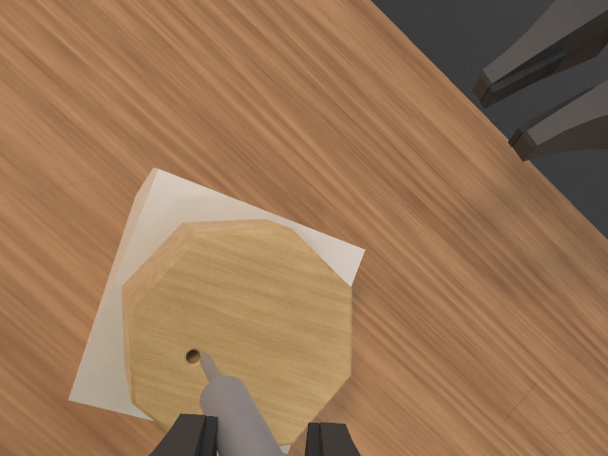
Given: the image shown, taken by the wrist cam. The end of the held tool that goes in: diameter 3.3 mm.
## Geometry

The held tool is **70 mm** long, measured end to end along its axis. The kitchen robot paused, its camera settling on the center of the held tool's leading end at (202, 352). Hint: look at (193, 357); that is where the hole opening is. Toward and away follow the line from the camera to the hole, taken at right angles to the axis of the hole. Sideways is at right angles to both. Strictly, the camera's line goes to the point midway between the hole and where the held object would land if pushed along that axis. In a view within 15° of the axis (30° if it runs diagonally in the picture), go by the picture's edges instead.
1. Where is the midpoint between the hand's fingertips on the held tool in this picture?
(262, 436)
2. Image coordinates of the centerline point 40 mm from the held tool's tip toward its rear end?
(241, 435)
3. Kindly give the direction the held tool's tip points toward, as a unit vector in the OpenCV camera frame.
[-0.35, -0.25, 0.90]
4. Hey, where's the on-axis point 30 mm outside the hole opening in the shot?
(215, 396)
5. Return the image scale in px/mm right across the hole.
3.8
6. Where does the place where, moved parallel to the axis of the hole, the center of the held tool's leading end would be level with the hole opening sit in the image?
(195, 342)
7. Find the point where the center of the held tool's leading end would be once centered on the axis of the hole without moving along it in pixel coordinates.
(199, 368)
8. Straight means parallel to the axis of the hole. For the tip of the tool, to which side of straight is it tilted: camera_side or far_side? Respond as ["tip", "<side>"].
["tip", "camera_side"]
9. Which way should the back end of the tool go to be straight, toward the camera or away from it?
Toward the camera, by 8°.
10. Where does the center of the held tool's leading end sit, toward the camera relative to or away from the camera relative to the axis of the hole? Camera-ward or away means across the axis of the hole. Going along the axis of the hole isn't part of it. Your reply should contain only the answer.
Toward
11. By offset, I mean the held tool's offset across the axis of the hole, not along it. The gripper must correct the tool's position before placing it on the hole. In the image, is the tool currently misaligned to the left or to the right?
To the right
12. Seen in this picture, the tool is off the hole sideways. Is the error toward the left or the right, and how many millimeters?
Toward the right, 2.6 mm
